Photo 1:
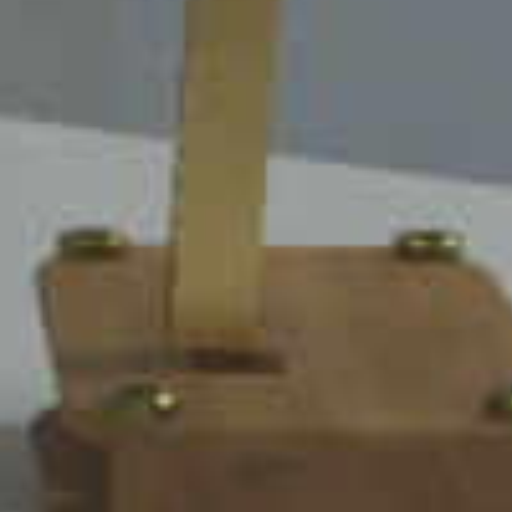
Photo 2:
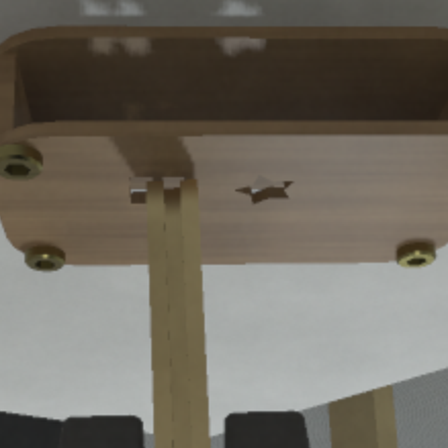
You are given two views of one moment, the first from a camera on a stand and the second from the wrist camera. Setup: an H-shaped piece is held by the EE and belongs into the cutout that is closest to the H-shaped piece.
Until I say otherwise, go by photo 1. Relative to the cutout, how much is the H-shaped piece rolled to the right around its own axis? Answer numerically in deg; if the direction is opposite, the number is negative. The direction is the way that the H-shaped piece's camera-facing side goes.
2
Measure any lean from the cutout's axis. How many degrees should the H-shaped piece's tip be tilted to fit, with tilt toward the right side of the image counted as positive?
2°
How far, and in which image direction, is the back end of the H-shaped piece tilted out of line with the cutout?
2° to the right
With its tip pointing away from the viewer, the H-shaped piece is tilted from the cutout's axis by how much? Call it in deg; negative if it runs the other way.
-1
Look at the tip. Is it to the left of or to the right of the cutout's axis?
Left
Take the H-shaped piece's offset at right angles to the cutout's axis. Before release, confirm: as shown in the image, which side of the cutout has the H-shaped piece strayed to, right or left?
Left
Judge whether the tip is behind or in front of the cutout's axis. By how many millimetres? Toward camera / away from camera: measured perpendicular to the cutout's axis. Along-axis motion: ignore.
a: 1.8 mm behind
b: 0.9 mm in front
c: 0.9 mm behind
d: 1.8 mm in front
a
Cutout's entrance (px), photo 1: (237,362)
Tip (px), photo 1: (207,340)
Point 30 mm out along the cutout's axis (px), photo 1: (248,10)
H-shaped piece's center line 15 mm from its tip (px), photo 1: (219,165)
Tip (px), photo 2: (172,191)
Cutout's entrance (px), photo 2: (157,190)
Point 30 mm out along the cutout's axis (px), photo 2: (160,392)
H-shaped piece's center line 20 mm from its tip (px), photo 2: (177,327)
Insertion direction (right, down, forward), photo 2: [-0.03, -0.95, 0.32]
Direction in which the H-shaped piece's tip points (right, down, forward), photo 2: [-0.04, -0.96, 0.28]
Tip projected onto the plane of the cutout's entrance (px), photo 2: (172,182)
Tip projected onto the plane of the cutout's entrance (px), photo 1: (206,356)
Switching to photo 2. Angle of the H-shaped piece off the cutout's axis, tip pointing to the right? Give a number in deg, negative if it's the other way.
-1
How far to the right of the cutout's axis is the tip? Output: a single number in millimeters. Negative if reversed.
2.1
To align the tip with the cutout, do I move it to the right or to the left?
Left
